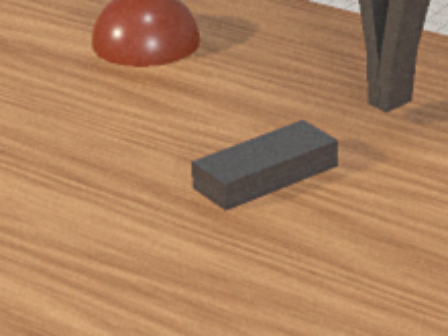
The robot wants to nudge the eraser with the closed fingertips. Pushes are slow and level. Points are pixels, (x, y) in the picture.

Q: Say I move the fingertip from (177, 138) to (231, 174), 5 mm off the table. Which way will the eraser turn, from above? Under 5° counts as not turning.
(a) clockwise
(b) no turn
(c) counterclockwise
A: c
